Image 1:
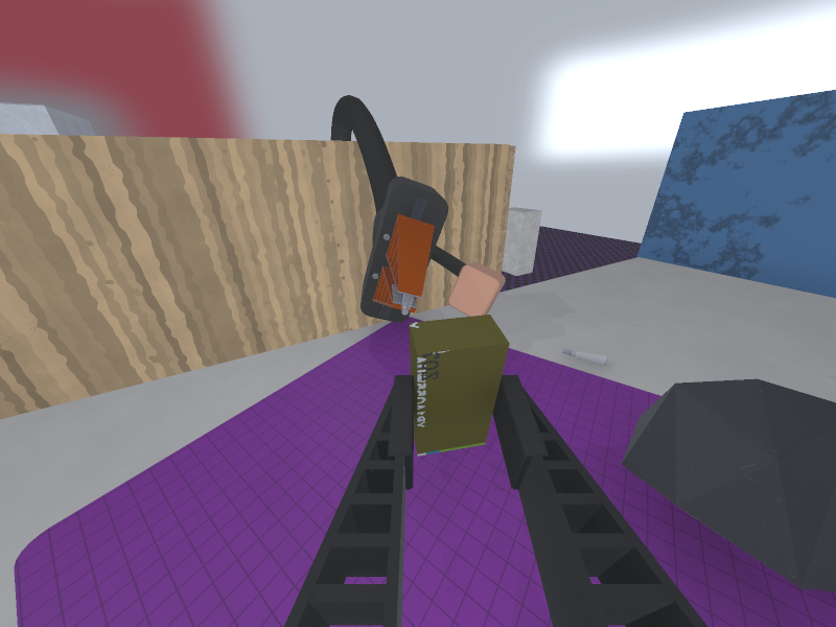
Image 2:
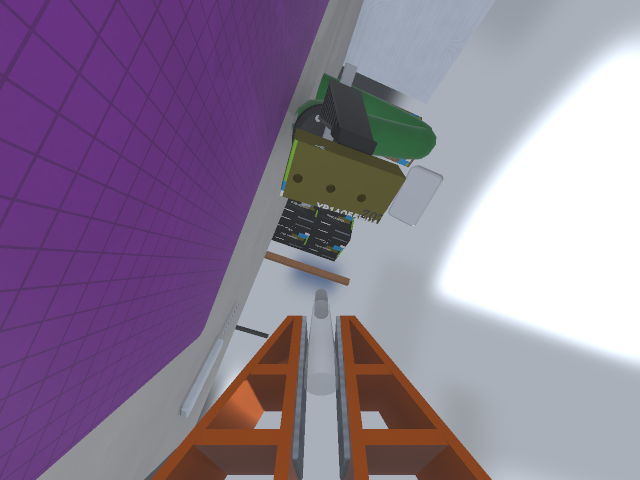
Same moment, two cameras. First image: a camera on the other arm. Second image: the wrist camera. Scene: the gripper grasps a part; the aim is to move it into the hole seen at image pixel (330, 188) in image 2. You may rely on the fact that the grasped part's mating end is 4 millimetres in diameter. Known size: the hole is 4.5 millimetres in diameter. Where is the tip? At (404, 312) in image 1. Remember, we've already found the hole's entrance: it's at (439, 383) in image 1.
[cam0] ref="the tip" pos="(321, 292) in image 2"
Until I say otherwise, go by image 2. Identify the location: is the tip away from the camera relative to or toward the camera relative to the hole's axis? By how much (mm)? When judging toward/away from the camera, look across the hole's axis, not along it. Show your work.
Image 2: tip at (321, 292), hole at (330, 188)
Image 1: tip at (404, 312), hole at (439, 383)
Let g be the gap along the axis, d the offset away from image 2's camera, and s the offset to the right in image 2
s ≈ -6.2 mm
In image 2 it looks 31.5 mm out along the axis: 0.48 g + 0.88 d + 0.05 s = 31.5
In image 1 it looks 43.7 mm out along the axis: 0.77 g + 0.39 d + 0.51 s = 43.7
Solving: g = 58.8 mm, d = 4.1 mm
Answer: away, 4.1 mm
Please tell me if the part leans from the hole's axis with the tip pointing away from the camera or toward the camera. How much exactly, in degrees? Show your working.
If it were straight, the part would be seen about 53° from end-on
It's seen about 38° from end-on
Its tail end leans 53 - 38 = 15° toward the camera, so its tip points away from the camera
Answer: away, 15 degrees
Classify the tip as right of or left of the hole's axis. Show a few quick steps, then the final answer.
Tip at (321, 292), hole at (330, 188)
Gap along the axis ≈ 58.7 mm
Pushed straight in, it lands at (318, 197)
Its miss has a component of 12.5 px left
Scale that way ≈ 2.02 px/mm
Offset = 12.5 / 2.02 = 6.2 mm
Answer: left
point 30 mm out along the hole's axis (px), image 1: (425, 337)
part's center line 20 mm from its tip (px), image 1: (408, 297)
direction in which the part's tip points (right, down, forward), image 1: [-0.07, 0.48, -0.88]
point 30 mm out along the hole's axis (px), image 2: (334, 226)
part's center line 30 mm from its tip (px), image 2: (321, 383)
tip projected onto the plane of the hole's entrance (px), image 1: (424, 391)
